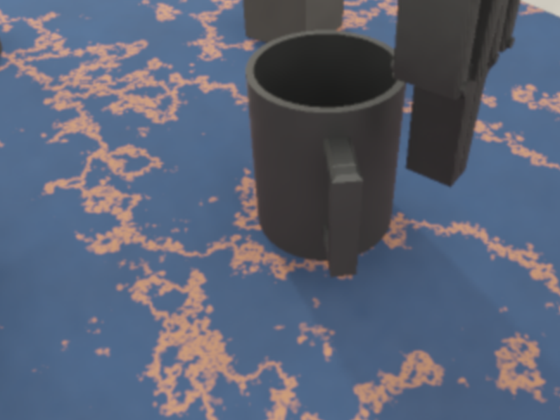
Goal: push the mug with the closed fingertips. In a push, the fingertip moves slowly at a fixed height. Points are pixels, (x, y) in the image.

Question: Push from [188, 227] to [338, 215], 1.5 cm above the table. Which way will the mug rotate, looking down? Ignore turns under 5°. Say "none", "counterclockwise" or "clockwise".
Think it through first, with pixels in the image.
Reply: In the image, it goes mostly right.
The center of mass is at [326, 163]. Projected to the push's height, it's at [326, 198].
The push's line passes below the center of mass.
Pushing right, below the center of mass, turns it counterclockwise.
Answer: counterclockwise
